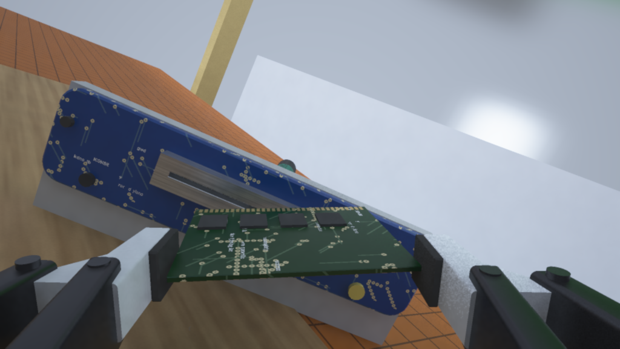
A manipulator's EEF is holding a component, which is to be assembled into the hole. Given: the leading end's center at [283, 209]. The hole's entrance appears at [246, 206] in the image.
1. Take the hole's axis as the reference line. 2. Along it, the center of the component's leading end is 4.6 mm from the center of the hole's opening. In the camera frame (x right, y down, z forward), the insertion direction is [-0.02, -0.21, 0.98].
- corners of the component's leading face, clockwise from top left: [199, 209], [361, 206], [361, 210], [199, 213]
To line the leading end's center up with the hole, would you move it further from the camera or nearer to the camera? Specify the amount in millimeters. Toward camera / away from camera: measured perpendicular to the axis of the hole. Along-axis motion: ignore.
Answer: 5 mm further
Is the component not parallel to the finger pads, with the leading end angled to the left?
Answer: yes
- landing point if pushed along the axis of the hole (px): [283, 206]
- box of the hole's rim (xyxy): [170, 172, 320, 239]
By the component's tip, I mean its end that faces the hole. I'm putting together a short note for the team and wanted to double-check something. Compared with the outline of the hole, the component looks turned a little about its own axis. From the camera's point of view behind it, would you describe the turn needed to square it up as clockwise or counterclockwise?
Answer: Clockwise
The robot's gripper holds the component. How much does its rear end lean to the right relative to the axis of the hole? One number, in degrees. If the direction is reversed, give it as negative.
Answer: 7
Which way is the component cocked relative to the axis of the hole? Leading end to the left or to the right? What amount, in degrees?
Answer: 7 degrees left
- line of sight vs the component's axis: 19 degrees
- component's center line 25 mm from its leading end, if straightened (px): [279, 231]
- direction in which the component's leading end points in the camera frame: [-0.15, -0.23, 0.96]
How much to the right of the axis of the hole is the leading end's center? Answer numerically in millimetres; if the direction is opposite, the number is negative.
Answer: 15
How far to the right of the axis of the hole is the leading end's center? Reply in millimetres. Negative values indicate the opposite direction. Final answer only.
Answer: 15
